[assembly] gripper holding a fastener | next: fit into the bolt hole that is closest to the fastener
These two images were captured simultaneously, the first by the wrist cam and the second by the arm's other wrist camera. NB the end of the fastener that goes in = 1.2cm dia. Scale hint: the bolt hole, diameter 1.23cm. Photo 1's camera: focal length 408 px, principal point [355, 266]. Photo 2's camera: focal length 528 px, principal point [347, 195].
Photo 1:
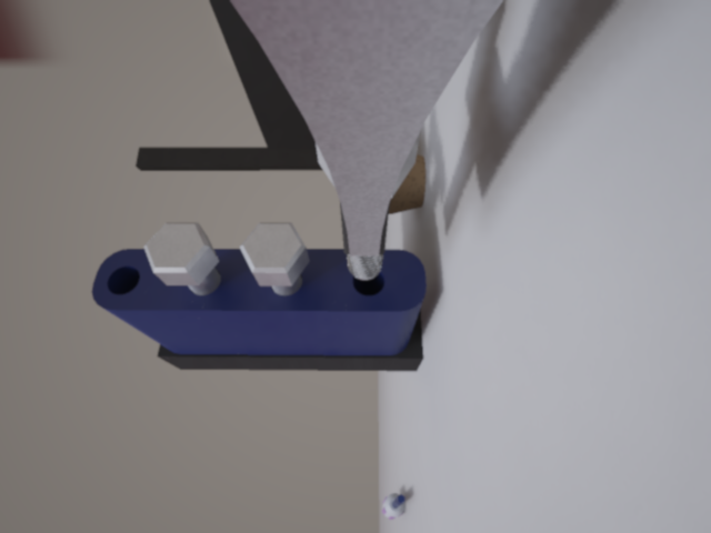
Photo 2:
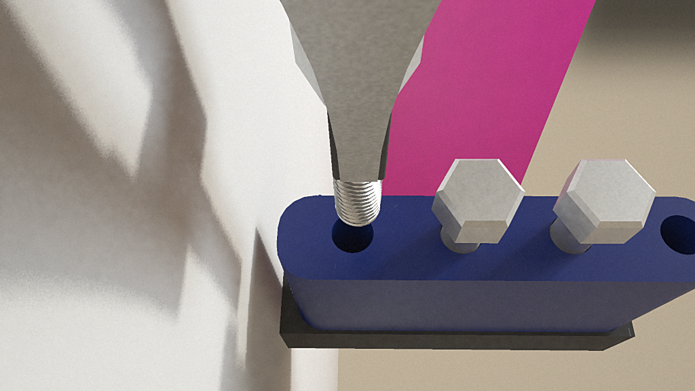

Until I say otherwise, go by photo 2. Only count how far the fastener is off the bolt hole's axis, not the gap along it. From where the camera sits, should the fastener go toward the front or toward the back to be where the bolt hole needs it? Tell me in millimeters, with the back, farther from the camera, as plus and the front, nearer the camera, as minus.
-0.9 mm
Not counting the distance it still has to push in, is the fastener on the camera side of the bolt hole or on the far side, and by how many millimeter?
On the far side, 0.9 mm.
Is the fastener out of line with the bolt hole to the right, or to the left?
right
